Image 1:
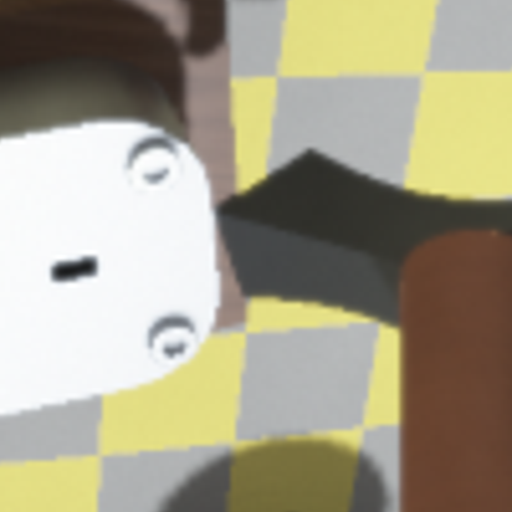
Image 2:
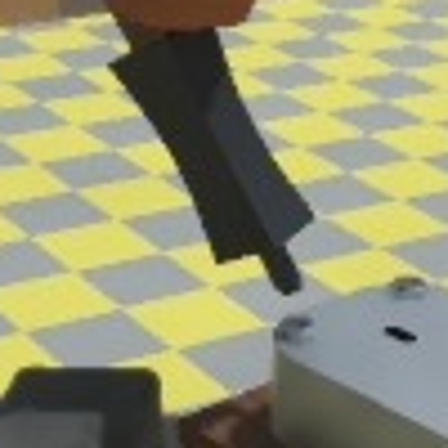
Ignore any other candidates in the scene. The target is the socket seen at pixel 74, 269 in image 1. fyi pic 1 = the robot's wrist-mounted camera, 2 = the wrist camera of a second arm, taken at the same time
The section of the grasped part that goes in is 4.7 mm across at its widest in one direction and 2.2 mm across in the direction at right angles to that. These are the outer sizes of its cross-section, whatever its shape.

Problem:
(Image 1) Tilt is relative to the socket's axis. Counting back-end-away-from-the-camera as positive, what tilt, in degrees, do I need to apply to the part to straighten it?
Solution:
11.3 degrees
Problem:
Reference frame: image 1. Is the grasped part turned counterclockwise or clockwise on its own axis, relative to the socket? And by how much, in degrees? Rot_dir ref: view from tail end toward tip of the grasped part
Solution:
Can't tell exactly from this view: probably between 5.0° counterclockwise and 37.0° counterclockwise. I'd look again from closer, or from another side.
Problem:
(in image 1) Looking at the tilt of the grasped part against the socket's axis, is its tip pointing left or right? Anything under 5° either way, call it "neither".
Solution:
Left
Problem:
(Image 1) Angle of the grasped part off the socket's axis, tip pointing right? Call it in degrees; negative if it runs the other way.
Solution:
-27.5
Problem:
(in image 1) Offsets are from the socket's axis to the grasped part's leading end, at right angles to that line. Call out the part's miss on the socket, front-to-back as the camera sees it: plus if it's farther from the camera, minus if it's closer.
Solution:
-2.4 mm
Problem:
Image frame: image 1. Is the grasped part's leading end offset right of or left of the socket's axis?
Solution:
Right
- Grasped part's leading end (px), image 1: (225, 207)
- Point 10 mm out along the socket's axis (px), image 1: (93, 329)
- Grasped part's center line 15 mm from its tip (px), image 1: (324, 235)
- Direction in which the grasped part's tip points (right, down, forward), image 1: [-0.75, -0.11, 0.65]
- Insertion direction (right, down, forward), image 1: [-0.41, -0.47, 0.78]
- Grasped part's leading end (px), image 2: (293, 292)
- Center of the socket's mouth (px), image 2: (400, 334)
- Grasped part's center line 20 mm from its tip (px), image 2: (225, 164)
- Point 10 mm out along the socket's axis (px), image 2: (404, 266)
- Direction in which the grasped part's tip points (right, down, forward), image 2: [0.44, 0.84, 0.32]
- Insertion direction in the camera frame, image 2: [-0.04, 0.88, 0.47]
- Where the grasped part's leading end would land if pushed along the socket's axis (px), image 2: (292, 308)
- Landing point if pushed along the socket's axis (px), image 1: (218, 193)
